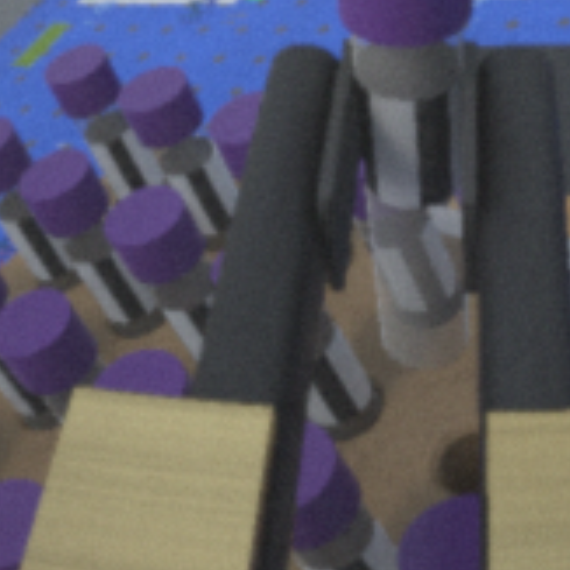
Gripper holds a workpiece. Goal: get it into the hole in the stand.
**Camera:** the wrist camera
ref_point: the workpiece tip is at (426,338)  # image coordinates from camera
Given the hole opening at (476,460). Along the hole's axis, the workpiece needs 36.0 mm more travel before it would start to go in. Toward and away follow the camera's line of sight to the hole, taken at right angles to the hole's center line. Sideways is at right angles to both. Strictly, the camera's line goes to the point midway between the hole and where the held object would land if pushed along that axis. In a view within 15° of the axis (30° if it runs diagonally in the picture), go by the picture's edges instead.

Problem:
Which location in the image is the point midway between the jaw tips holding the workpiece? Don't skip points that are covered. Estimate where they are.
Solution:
(412,86)

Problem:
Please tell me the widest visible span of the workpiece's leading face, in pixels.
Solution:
78 px

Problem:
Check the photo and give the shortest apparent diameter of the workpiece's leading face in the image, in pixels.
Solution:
59 px

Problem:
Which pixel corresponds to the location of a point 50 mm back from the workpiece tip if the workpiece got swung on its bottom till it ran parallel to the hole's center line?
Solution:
(335,146)

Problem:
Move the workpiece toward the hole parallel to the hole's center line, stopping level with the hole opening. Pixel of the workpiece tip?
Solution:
(477,439)

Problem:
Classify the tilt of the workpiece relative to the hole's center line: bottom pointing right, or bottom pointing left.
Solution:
left

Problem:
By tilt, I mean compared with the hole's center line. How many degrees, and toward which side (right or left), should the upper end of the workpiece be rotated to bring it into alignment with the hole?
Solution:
13° to the left

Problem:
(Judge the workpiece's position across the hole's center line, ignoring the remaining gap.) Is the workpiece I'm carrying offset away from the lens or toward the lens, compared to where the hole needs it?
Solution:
It's offset away from the lens.

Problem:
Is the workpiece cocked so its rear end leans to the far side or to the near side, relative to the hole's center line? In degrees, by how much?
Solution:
near side, 7°

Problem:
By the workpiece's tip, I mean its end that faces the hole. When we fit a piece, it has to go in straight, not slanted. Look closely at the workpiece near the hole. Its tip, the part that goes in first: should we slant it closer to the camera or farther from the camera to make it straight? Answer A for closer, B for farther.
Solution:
A
